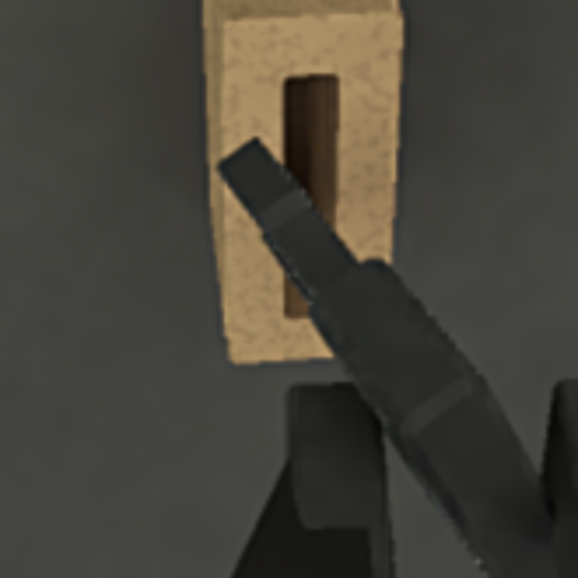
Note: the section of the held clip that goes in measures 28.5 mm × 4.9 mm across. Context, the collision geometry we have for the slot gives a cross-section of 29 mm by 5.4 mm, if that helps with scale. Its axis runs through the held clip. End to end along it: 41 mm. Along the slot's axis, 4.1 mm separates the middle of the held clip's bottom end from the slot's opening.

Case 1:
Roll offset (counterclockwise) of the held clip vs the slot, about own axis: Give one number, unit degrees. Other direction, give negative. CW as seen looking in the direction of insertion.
+26
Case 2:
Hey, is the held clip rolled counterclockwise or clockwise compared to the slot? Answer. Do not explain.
counterclockwise
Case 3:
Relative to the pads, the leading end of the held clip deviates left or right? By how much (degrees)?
left, 24°
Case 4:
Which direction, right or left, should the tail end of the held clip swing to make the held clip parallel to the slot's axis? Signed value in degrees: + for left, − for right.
+19
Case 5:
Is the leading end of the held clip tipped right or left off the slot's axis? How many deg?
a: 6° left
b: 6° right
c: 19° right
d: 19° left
d
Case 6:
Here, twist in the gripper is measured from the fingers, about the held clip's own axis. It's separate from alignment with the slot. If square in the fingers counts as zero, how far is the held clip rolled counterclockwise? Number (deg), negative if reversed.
+26
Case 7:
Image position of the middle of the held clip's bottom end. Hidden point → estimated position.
(290, 236)
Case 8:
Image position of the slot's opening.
(310, 204)
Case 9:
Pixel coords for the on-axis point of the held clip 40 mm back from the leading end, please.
(500, 504)
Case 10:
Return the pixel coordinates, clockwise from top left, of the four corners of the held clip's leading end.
(213, 165), (256, 134), (359, 300), (320, 328)
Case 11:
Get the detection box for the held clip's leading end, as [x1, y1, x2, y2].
[213, 134, 359, 328]
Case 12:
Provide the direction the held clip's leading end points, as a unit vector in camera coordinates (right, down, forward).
[-0.42, -0.65, 0.63]
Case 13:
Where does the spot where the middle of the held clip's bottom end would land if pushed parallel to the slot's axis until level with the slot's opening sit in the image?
(286, 212)
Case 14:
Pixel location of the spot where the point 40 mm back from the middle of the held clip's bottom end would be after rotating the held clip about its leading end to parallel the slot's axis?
(343, 536)
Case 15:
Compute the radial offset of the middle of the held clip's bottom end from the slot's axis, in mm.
2.5 mm
